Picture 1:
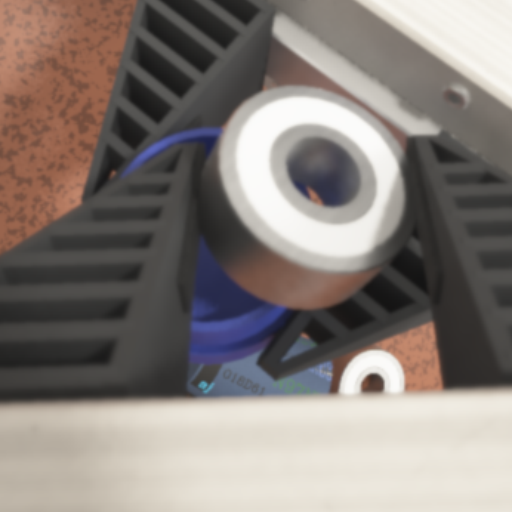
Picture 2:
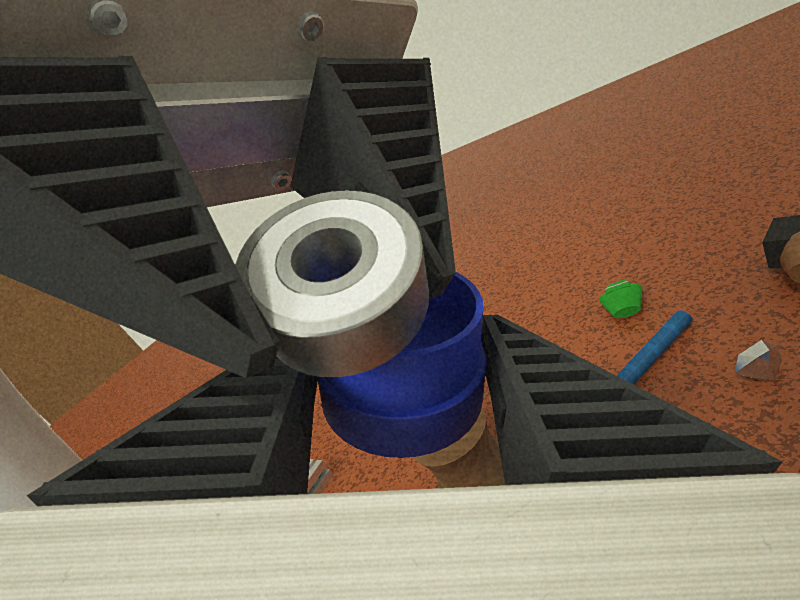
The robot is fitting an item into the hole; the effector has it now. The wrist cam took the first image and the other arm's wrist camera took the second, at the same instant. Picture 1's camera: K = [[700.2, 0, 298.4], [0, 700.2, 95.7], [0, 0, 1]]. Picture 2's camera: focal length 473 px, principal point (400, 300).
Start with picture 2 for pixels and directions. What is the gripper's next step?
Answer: Tilt the item's back end 8 deg right and 19 deg farther from the camera, pivoting on its leading end. Shift the item 1.0 cm right and 0.7 cm farther from the camera. Then slide it straight in.
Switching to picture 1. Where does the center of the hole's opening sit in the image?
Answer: (211, 222)
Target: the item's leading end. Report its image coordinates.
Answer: (291, 212)
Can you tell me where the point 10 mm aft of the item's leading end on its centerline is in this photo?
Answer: (318, 178)
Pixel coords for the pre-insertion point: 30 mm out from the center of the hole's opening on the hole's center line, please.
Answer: (204, 142)
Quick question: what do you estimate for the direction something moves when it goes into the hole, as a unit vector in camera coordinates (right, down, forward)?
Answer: [-0.08, 0.47, 0.88]
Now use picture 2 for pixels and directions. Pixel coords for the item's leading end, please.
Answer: (344, 300)
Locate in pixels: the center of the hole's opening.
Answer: (398, 301)
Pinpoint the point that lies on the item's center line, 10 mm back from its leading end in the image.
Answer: (329, 262)
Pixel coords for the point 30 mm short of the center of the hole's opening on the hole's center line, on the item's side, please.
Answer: (392, 142)
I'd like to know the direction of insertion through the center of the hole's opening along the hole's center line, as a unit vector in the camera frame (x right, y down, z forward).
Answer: [0.03, 0.83, 0.56]
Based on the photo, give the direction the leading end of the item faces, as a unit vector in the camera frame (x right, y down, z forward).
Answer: [0.13, 0.59, 0.79]
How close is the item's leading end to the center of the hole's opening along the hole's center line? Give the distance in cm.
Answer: 0.6 cm
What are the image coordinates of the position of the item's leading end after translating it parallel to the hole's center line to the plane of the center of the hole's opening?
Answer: (347, 327)
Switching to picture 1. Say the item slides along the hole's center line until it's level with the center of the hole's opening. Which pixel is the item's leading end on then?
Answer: (289, 224)
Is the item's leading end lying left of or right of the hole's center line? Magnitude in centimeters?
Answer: Right, 1.2 cm
